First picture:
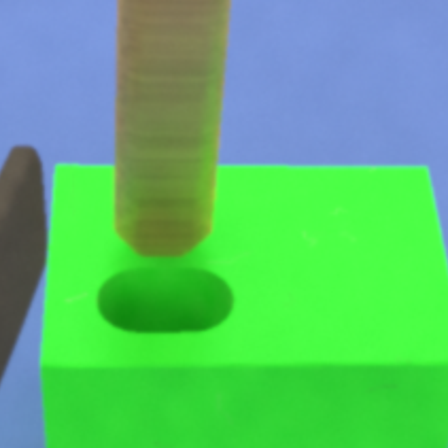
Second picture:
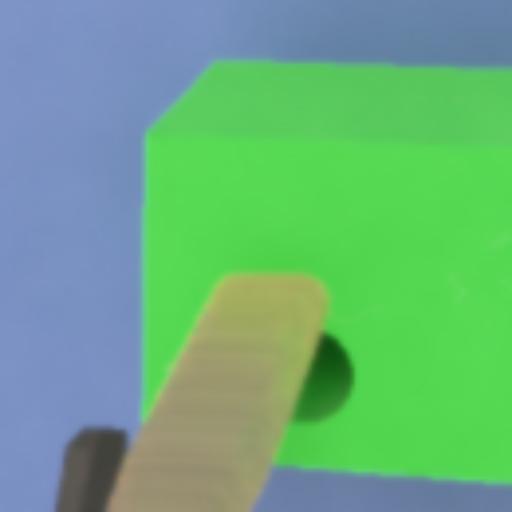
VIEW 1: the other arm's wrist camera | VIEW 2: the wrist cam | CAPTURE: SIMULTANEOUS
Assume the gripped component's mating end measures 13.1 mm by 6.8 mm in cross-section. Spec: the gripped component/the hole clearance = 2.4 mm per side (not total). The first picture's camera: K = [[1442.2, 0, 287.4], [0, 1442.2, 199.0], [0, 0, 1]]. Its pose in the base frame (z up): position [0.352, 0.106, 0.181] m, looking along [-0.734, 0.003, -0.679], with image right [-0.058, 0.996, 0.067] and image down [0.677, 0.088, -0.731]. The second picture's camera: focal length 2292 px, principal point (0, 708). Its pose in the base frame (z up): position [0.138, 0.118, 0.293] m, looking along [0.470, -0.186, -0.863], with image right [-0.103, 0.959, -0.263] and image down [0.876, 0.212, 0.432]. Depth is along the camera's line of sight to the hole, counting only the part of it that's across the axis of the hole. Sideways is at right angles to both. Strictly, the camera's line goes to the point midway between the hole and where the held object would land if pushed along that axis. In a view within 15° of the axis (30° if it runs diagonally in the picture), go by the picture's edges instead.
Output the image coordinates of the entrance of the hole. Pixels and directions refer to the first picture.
(165, 299)
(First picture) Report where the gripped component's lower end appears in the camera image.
(162, 246)
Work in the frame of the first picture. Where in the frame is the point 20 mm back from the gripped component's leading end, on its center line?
(167, 134)
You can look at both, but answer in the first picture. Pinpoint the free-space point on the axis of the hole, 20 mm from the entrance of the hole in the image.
(167, 185)
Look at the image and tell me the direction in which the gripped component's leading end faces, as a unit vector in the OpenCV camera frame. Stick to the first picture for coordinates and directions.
[-0.09, 0.72, 0.69]
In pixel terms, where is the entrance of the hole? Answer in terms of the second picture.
(275, 373)
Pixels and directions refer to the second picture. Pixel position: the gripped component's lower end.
(274, 292)
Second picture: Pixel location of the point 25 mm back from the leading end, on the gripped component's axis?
(242, 365)
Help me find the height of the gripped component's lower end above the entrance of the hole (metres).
0.0003 m
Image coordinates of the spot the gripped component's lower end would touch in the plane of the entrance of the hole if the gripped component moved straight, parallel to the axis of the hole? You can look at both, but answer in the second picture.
(275, 291)
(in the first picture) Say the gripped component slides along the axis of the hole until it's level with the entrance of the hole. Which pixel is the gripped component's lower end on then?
(162, 247)
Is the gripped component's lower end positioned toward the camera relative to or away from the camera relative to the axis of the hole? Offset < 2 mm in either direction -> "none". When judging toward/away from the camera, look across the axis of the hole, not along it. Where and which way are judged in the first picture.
away
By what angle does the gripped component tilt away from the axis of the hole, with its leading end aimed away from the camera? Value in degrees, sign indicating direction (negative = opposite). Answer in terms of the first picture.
+1
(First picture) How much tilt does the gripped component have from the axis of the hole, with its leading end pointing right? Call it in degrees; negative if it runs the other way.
-2
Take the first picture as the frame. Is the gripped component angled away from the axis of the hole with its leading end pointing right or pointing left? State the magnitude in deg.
left, 2 deg
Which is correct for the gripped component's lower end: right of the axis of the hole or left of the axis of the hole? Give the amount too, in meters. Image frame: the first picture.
left, 0.0005 m
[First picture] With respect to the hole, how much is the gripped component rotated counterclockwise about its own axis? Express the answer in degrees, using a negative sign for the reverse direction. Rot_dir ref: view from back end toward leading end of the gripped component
+2
